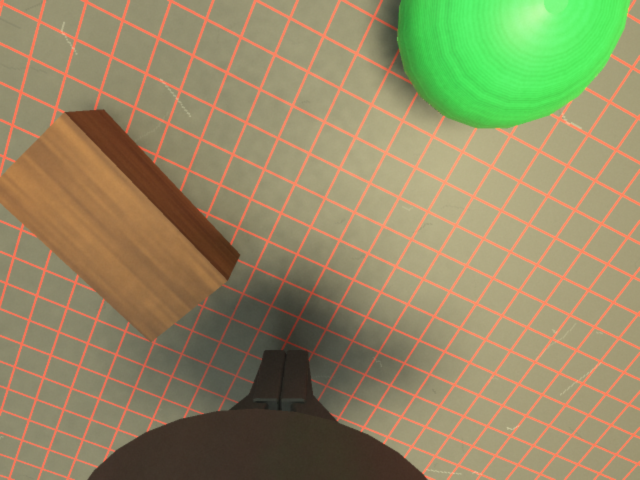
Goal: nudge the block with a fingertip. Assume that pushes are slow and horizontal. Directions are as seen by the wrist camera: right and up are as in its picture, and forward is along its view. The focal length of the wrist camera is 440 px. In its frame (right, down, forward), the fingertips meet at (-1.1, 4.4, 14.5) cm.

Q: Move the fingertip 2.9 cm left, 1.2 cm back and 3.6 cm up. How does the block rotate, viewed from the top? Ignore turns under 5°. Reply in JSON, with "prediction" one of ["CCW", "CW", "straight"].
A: {"prediction": "straight"}

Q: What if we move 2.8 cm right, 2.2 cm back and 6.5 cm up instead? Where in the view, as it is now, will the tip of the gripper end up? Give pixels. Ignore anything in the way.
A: (380, 166)

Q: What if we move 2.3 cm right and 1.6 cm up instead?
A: (356, 325)
